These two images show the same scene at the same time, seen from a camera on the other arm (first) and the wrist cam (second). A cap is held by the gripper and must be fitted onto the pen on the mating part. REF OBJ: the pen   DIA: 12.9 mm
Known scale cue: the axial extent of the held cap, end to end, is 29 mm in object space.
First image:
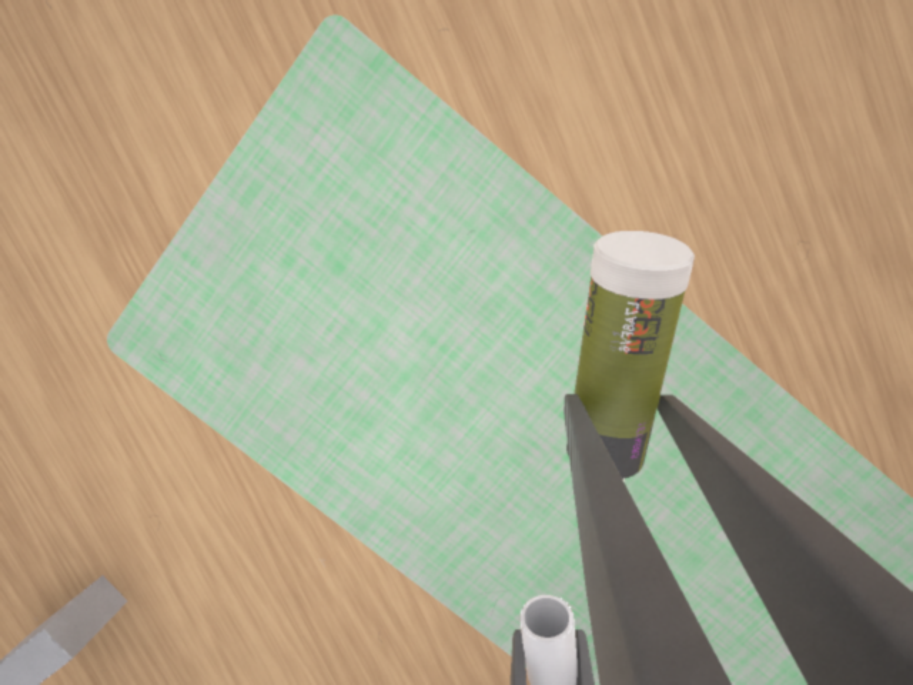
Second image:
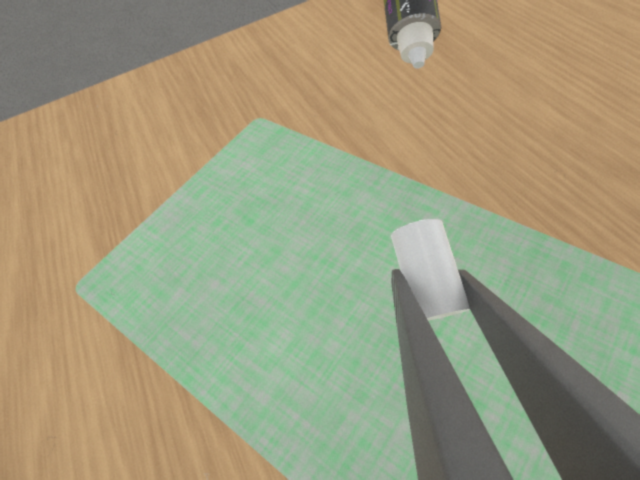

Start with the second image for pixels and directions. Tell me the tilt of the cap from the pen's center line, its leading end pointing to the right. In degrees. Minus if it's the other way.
-9
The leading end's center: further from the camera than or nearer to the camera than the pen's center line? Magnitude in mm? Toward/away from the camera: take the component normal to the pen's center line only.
1 mm further
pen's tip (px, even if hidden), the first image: (597, 490)
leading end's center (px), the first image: (546, 617)
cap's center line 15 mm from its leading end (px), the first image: (549, 646)
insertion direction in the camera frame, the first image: [0.01, -0.85, -0.52]
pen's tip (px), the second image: (418, 64)
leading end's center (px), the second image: (416, 228)
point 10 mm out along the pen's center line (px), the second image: (422, 89)
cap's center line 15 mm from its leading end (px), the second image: (429, 272)
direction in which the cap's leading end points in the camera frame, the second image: [-0.21, -0.93, 0.30]
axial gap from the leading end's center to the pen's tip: 60 mm
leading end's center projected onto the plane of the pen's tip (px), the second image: (396, 72)
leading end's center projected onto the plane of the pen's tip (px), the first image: (567, 481)
